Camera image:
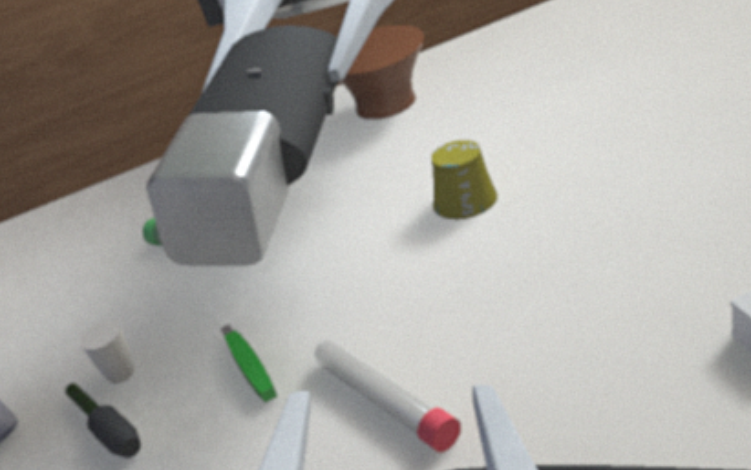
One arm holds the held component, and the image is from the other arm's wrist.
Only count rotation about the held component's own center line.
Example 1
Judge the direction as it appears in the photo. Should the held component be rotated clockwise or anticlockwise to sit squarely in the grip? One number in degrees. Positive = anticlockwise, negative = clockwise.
11
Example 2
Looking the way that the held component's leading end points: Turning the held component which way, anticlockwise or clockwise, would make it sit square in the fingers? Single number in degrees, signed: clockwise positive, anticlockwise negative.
11
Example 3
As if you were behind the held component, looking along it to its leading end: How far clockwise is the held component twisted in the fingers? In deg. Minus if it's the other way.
-11
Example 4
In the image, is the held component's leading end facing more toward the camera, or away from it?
toward
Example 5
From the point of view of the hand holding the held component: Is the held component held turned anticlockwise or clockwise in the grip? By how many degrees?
anticlockwise, 11°
